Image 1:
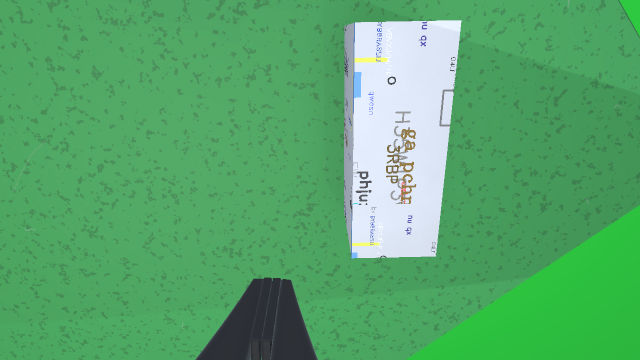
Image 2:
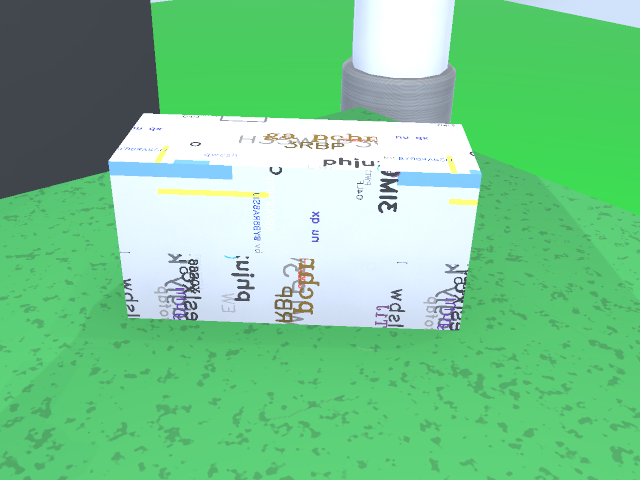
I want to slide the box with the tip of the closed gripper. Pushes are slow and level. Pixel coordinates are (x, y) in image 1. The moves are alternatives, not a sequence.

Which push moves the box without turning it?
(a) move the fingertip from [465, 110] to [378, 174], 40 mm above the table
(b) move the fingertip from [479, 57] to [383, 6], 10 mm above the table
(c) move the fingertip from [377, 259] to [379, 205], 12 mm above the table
(c)
